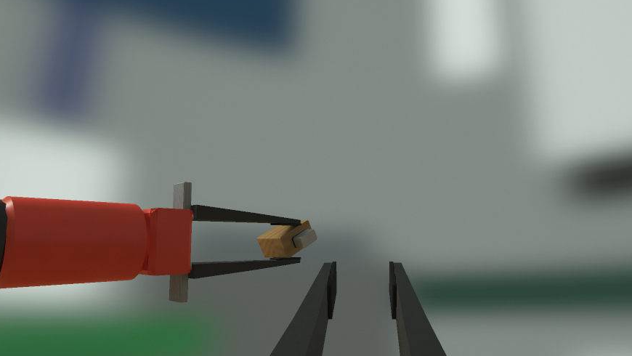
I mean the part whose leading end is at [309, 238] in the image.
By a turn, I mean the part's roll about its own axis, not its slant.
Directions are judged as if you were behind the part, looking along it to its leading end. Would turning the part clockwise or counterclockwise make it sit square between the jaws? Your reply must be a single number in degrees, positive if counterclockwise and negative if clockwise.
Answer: +27

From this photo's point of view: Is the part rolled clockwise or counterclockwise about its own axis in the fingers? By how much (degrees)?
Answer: 27° counterclockwise

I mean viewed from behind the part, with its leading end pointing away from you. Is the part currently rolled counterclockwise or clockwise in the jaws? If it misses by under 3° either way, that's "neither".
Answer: Clockwise

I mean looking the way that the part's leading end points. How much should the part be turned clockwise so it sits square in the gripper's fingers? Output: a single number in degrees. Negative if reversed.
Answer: -27
